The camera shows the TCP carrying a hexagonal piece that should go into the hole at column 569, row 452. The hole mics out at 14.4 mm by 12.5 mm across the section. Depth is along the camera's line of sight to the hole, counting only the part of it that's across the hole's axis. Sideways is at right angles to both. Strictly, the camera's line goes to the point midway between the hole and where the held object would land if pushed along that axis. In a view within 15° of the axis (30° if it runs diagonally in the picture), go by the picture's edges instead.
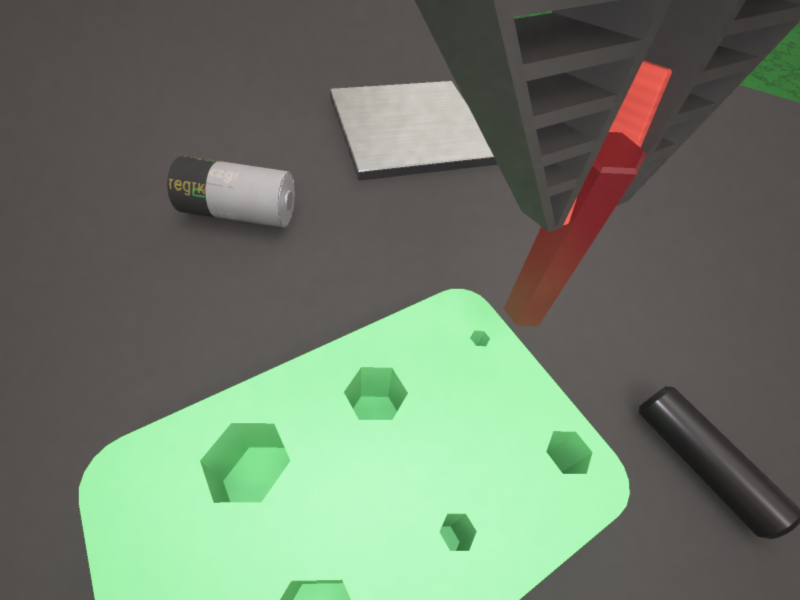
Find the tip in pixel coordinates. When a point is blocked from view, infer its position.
(524, 310)

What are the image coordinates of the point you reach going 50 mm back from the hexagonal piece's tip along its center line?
(598, 175)

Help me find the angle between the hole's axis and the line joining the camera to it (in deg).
30°

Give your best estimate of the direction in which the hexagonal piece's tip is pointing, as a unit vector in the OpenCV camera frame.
[-0.03, 0.52, 0.85]

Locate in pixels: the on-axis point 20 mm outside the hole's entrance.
(600, 429)

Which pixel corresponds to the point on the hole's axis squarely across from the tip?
(614, 420)

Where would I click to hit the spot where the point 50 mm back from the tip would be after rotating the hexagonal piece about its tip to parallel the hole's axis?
(607, 163)

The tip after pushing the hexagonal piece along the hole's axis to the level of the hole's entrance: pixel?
(499, 355)

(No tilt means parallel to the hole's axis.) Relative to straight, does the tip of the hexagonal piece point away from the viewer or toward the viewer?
away

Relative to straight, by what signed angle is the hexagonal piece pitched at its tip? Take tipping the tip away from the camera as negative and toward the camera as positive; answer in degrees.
-5°

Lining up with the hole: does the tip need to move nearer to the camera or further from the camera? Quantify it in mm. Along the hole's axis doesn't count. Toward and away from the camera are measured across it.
Nearer, 10 mm

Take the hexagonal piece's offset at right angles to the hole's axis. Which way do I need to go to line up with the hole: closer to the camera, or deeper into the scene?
Closer to the camera.

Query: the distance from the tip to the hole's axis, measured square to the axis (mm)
36 mm
